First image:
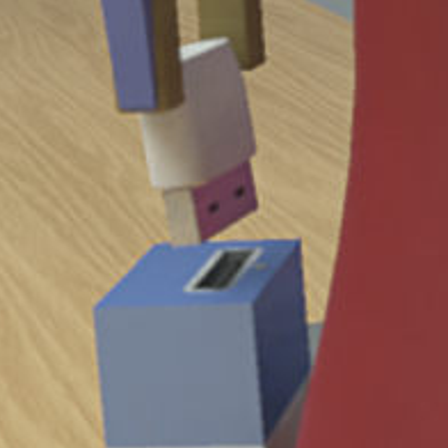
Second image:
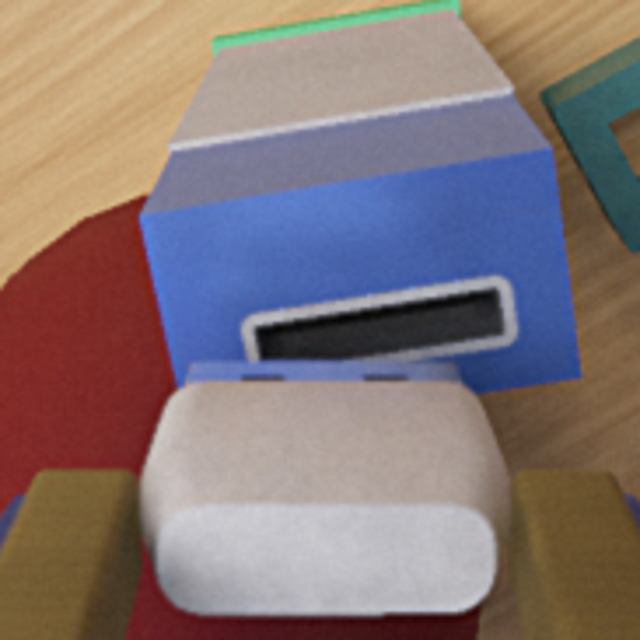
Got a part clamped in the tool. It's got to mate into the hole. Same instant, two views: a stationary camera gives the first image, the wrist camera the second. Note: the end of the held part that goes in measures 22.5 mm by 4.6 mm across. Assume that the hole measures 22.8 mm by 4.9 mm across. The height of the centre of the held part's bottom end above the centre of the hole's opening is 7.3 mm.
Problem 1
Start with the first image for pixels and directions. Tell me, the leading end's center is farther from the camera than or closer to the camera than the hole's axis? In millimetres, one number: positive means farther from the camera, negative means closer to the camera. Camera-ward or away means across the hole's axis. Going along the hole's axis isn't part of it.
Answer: -5.3

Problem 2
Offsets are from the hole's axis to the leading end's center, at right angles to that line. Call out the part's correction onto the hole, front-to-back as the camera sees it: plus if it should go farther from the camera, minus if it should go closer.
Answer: +5.3 mm

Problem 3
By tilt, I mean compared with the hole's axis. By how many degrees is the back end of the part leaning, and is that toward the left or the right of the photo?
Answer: 6°, toward the left.

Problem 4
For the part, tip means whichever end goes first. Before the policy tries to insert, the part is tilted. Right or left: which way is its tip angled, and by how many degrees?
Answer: Right, 6 degrees

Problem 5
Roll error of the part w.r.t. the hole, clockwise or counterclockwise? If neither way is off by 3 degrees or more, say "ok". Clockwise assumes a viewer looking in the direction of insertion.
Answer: clockwise

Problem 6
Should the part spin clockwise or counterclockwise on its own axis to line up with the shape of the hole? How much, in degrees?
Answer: 10 degrees counterclockwise

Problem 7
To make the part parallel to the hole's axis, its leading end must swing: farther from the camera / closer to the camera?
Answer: farther

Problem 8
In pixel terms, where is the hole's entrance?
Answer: [224, 269]

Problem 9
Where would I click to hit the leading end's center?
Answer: [217, 228]

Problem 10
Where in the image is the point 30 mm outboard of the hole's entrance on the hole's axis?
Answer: [206, 63]

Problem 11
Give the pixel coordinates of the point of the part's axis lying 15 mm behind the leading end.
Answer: [197, 124]

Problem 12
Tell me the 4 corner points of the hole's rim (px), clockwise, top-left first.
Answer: [224, 250], [256, 249], [224, 289], [190, 290]

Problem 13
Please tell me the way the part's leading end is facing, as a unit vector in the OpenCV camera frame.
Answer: [0.18, 0.98, 0.08]

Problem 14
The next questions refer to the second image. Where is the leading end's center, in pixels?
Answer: [323, 386]

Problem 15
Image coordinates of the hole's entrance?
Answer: [379, 330]

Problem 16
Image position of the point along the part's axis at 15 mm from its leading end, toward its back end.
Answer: [325, 474]

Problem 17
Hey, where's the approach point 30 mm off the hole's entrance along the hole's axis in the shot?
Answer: [403, 550]

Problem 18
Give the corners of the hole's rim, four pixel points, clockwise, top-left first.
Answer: [252, 325], [499, 286], [506, 335], [262, 373]

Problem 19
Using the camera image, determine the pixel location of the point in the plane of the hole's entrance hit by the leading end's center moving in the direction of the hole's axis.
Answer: [324, 345]

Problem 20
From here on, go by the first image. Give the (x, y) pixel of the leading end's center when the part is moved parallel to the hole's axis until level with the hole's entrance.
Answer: [221, 278]

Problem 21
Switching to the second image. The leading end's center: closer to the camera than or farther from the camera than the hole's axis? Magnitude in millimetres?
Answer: 1.3 mm farther

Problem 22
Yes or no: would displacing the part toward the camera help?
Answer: Yes
